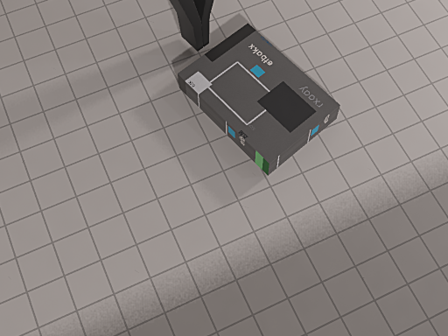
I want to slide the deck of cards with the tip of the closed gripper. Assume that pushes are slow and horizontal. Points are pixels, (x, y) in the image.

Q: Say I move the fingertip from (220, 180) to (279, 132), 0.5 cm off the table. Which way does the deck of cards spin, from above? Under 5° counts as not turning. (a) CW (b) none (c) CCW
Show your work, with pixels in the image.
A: In the image, it goes mostly right.
The center of mass is at (257, 96).
The push's line passes below the center of mass.
Pushing right, below the center of mass, turns it counterclockwise.
Answer: c
